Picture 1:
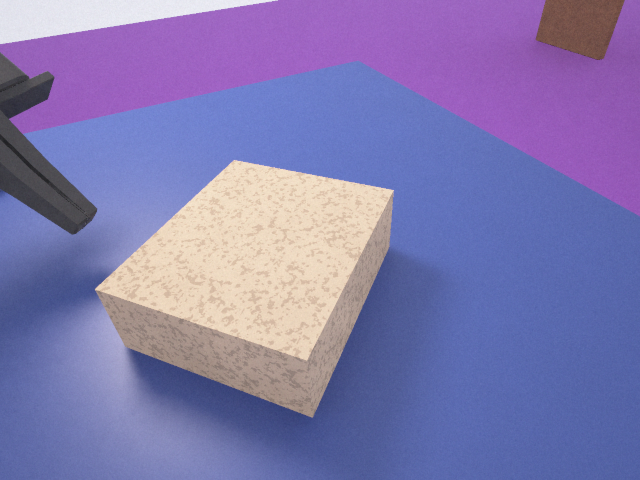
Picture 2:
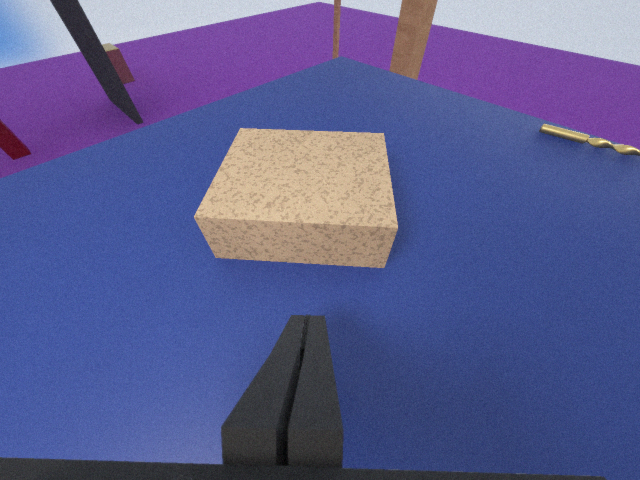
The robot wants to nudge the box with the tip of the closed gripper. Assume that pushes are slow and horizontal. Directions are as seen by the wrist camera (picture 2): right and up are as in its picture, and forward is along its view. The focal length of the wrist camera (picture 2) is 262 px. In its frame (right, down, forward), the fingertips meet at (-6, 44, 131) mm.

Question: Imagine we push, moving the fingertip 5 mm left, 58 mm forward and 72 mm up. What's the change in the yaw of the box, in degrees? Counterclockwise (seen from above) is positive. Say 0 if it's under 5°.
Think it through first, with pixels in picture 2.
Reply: The push goes from (308, 326) to (304, 201).
In picture 2, it goes mostly up.
The center of mass is at (305, 191). Projected to the push's height, it's at (304, 181).
The push's line passes through the center of mass.
Pushing up, through the center of mass, slides it with almost no turn.
Answer: 0

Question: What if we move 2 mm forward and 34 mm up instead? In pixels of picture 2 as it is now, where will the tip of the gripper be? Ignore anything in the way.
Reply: (308, 259)

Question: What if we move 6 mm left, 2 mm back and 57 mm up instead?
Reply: (295, 212)

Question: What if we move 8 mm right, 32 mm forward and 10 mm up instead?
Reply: (323, 294)
